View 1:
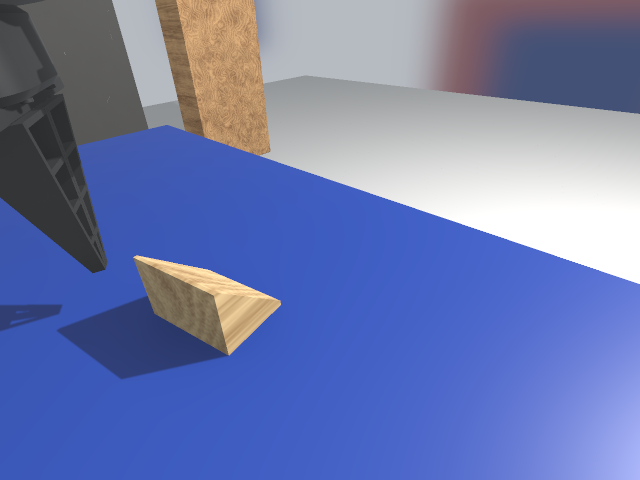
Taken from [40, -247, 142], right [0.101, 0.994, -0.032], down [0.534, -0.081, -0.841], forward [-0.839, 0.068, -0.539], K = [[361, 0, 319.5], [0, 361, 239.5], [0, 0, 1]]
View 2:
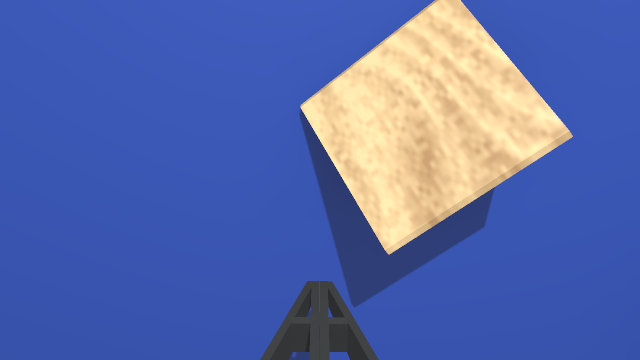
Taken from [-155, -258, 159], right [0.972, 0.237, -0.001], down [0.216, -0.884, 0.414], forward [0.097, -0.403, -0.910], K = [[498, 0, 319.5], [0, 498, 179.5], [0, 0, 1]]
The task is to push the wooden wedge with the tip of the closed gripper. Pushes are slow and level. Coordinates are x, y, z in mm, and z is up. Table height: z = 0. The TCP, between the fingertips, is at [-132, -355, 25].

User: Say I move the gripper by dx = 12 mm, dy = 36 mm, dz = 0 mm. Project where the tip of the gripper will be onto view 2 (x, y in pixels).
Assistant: [385, 202]

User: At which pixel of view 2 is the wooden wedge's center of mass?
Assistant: [427, 127]

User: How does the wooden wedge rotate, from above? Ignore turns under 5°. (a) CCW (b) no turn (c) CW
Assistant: b
